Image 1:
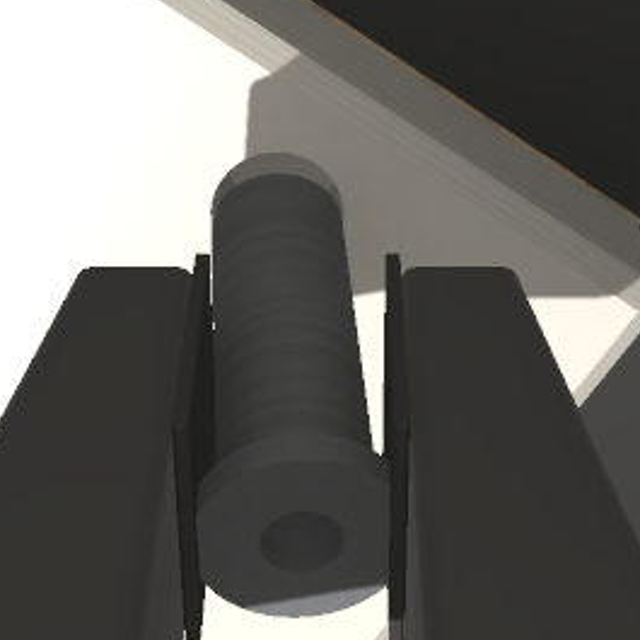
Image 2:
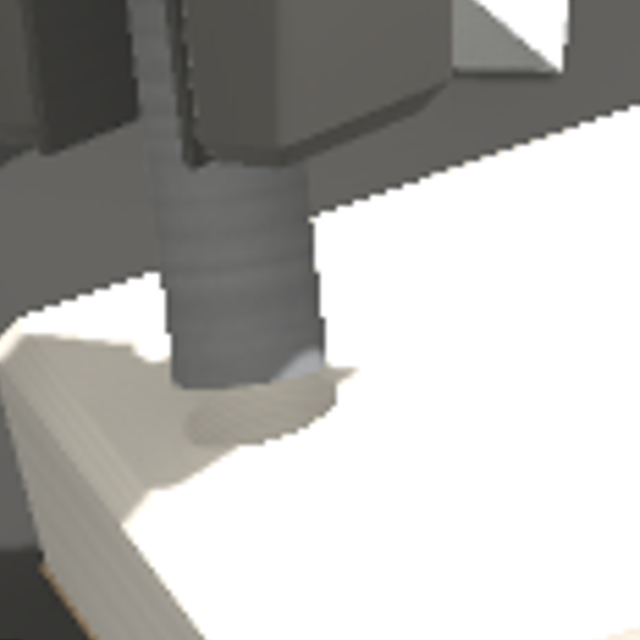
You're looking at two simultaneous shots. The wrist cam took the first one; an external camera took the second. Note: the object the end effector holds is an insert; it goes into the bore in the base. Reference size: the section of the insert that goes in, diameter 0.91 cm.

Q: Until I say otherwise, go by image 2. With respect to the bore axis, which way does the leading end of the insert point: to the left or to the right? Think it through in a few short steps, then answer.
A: Leading end at [251, 373]
10 mm back along its center line: [230, 199]
If it were straight, that would be at [210, 214]
The difference has a component of 23.0 px to the right
At about 17.59 px/mm, that's 23.0 / 17.59 = 1.3 mm
Its tail end leans asin(1.3 / 10) = 7° that way, so its leading end points to the left
So: Left
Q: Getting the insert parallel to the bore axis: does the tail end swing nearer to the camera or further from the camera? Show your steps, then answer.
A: If it were straight, the insert would be seen about 68° from end-on
It's seen about 82° from end-on
Its tail end leans 82 - 68 = 14° further from the camera, so its leading end points nearer to the camera
So: Nearer
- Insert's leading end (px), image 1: [276, 228]
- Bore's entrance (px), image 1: [277, 215]
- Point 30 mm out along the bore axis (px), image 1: [257, 418]
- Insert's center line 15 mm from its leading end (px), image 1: [288, 373]
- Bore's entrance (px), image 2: [261, 411]
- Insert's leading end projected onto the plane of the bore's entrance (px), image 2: [260, 411]
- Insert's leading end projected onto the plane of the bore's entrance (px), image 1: [278, 215]
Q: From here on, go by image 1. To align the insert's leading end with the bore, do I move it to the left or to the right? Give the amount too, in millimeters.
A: 0.0 mm
